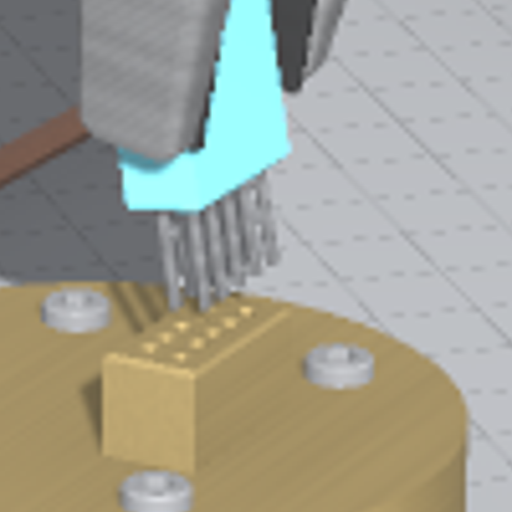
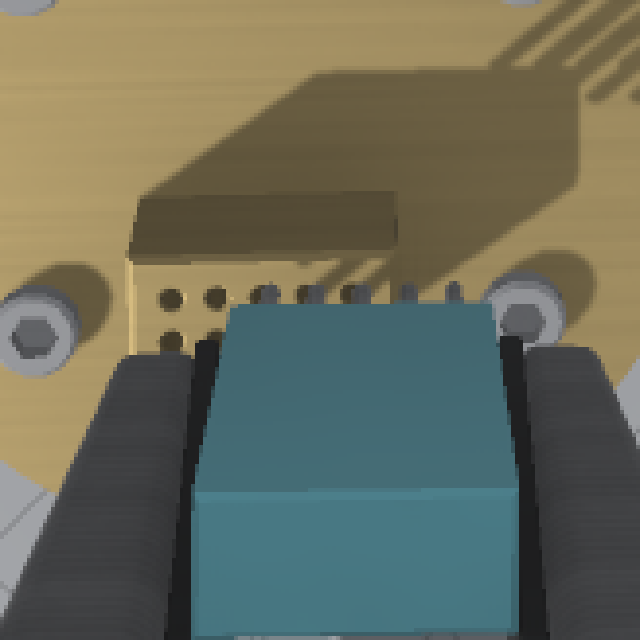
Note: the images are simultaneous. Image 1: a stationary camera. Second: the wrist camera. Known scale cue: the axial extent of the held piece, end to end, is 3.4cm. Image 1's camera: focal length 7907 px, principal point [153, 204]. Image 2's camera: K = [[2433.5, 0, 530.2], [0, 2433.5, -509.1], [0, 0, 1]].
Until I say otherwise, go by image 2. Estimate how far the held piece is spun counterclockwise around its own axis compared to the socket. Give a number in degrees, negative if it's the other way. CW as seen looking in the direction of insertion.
-0.9
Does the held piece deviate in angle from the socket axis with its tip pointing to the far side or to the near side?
far side
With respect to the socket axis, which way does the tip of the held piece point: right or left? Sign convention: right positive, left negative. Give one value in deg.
0.7
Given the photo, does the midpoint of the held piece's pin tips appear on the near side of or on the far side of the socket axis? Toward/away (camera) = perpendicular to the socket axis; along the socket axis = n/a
near side
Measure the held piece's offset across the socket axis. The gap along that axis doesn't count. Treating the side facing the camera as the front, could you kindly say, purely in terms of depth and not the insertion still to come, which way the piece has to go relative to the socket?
Toward the back
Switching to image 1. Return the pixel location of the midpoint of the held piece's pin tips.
[224, 285]
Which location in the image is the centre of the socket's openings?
[198, 330]
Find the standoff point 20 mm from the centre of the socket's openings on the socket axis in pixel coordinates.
[204, 70]
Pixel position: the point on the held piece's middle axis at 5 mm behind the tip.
[215, 220]
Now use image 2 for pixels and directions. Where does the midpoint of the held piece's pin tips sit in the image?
[362, 314]
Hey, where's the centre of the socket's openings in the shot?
[263, 318]
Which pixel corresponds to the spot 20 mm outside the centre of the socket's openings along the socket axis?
[244, 520]
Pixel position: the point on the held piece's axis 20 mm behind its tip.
[359, 444]
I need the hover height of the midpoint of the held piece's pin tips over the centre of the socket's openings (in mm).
1.5
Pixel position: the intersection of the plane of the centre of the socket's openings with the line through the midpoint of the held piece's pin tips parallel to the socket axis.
[362, 301]
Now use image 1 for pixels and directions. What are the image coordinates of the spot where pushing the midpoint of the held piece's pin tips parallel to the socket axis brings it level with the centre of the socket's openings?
[224, 304]
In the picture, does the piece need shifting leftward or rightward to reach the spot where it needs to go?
It needs shifting leftward.
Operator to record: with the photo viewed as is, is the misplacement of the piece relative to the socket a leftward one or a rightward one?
Rightward
